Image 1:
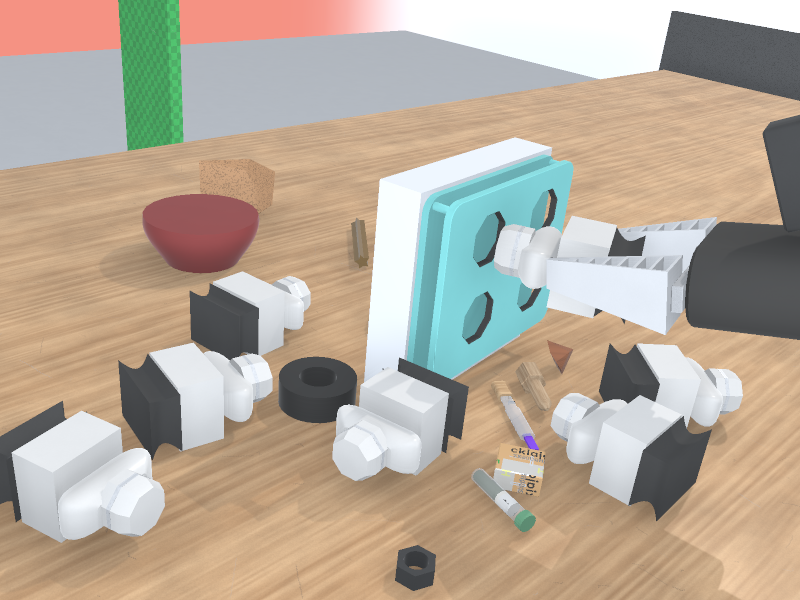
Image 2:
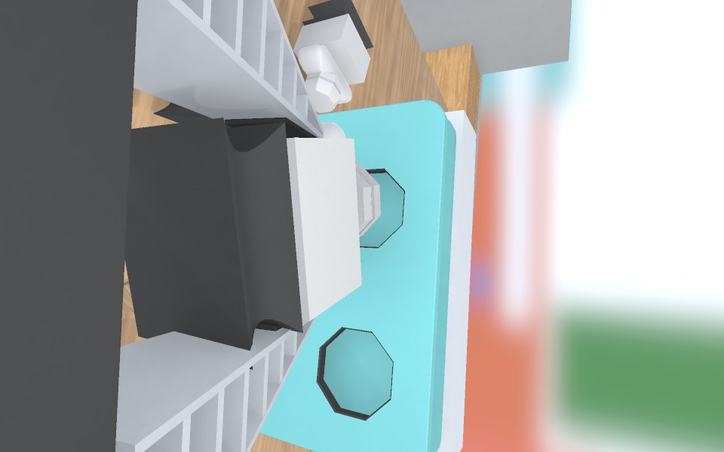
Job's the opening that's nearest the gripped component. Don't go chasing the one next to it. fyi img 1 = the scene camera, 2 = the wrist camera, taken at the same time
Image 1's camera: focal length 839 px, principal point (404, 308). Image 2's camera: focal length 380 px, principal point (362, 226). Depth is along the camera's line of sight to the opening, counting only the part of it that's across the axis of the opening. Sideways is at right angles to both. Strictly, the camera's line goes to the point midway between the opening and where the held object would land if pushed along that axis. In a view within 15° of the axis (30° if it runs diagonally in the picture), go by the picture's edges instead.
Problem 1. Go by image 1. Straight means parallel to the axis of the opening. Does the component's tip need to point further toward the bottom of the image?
No

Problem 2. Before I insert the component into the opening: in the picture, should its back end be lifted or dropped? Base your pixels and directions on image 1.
Dropped

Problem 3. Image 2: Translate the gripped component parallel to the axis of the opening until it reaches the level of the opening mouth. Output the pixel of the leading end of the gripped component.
(363, 202)

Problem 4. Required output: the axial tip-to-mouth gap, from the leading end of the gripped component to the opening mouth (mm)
9 mm

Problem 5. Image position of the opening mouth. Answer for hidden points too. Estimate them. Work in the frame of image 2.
(366, 207)

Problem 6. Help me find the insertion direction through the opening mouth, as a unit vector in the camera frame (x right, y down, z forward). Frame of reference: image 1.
[-0.78, -0.34, 0.52]

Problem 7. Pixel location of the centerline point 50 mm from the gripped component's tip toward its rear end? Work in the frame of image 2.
(274, 218)

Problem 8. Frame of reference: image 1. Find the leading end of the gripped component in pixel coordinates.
(499, 247)

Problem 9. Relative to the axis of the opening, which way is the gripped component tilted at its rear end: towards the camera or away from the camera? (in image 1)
away

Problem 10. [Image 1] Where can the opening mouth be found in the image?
(489, 239)

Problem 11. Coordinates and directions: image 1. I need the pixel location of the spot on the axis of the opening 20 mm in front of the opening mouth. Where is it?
(516, 249)

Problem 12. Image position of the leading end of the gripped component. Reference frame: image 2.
(353, 197)

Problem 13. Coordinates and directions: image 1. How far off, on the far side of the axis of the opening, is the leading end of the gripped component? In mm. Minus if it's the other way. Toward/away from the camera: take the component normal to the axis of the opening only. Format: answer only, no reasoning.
-2

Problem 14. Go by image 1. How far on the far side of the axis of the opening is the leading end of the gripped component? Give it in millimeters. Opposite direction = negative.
-2

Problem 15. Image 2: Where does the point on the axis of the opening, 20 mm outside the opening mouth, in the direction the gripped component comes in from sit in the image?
(343, 198)

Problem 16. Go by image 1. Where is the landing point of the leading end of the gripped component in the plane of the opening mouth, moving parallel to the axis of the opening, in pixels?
(487, 242)

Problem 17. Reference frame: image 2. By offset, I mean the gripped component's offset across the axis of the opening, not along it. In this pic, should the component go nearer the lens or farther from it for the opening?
Nearer
